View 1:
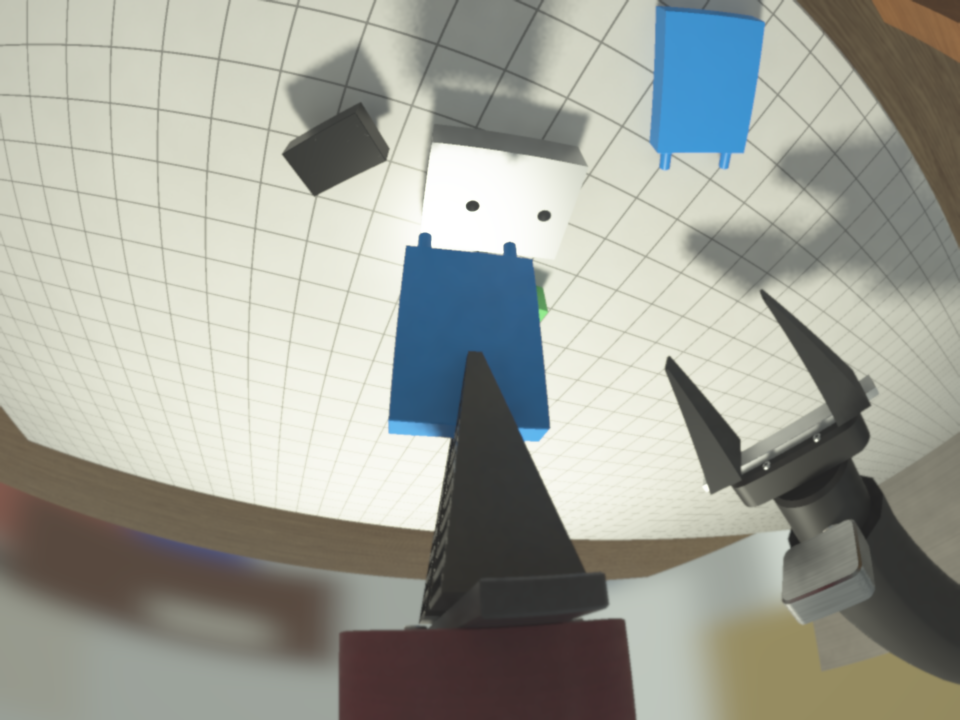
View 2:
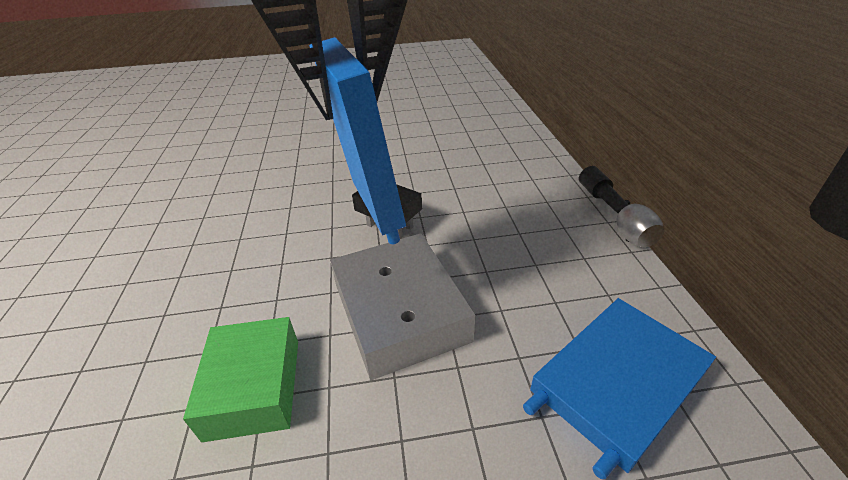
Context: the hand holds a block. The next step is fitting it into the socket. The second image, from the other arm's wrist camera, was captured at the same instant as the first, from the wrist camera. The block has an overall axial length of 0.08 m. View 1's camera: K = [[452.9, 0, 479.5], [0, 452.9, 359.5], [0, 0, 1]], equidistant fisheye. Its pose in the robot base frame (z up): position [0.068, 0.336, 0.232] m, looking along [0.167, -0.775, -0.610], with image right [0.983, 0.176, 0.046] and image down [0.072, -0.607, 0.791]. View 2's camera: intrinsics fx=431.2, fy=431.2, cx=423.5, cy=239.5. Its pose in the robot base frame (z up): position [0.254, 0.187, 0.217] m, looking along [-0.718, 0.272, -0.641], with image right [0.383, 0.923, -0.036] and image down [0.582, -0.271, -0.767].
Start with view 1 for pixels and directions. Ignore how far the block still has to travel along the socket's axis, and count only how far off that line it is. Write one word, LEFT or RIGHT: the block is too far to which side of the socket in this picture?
LEFT
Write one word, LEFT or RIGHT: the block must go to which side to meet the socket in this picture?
RIGHT
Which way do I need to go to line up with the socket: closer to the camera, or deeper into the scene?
Deeper into the scene.
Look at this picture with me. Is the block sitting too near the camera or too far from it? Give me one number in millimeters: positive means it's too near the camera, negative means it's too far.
+8.2 mm
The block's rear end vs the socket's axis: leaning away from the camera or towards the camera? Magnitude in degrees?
Away, 7 degrees
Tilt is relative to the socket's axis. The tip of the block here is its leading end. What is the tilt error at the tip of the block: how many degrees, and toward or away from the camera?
7° toward the camera
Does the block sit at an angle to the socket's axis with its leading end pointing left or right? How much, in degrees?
Right, 2 degrees
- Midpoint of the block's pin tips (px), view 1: (467, 240)
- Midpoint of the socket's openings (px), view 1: (509, 210)
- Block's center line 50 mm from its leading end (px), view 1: (468, 347)
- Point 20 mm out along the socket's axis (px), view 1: (513, 236)
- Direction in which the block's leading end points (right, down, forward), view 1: [-0.02, -0.86, 0.51]
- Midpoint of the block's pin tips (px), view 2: (382, 221)
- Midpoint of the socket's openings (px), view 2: (396, 292)
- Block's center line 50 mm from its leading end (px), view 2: (356, 129)
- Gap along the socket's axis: 29.9 mm
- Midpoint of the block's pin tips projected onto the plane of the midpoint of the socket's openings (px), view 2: (388, 265)
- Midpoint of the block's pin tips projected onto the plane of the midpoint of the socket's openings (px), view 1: (466, 200)
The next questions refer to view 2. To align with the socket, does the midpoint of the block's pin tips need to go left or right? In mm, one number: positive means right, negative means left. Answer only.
2.3
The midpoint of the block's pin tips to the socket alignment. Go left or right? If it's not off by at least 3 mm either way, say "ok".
ok
